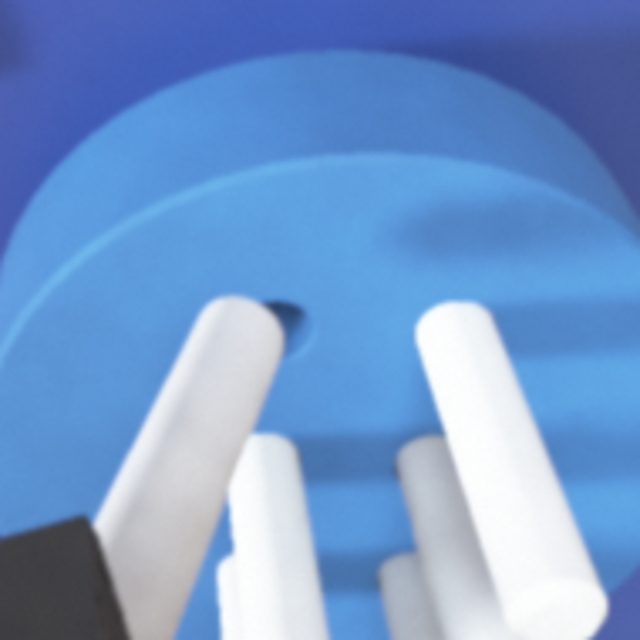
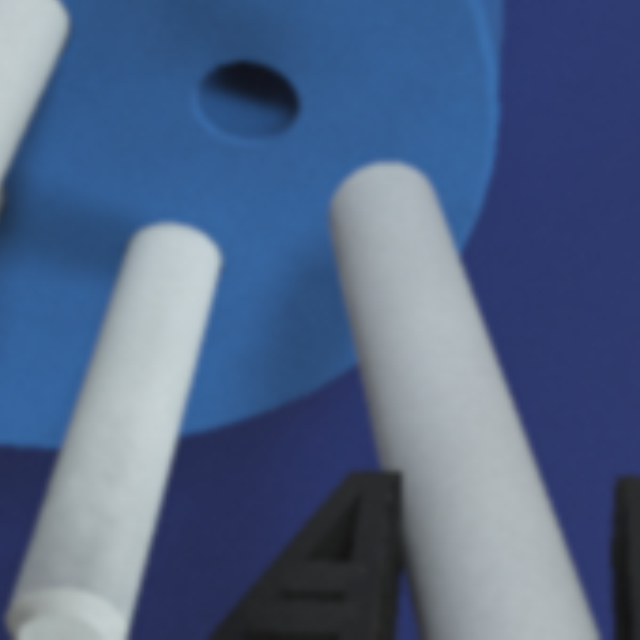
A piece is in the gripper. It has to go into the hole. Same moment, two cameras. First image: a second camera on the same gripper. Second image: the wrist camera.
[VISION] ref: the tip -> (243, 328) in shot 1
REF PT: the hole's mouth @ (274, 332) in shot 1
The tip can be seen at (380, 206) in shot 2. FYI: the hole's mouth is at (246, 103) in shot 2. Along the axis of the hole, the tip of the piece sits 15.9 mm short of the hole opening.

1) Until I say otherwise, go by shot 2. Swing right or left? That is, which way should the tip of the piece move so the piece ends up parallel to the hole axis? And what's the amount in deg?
Right, 10 deg
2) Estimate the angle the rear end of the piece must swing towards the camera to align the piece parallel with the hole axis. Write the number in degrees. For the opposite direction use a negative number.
-19
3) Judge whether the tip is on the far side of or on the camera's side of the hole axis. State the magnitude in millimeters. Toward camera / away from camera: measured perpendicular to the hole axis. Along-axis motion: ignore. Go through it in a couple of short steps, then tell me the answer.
Shot 2: tip at (380, 206), hole at (246, 103)
Shot 1: tip at (243, 328), hole at (274, 332)
Let g be the gap along the axis, d the offset away from shot 2's camera, and s the offset to the right in shot 2
s ≈ 16.3 mm
In shot 2 it looks 7.0 mm out along the axis: 0.67 g + 0.74 d - 0.05 s = 7.0
In shot 1 it looks -3.8 mm across the axis (right is positive): 1.0 d - 0.01 s = -3.8
Solving: g = 15.7 mm, d = -3.6 mm
So: Camera's side, 3.6 mm
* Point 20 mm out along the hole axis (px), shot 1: (292, 439)
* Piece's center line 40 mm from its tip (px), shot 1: (142, 556)
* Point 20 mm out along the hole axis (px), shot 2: (211, 236)
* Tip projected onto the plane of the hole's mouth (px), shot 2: (394, 103)
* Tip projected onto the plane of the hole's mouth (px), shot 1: (233, 249)
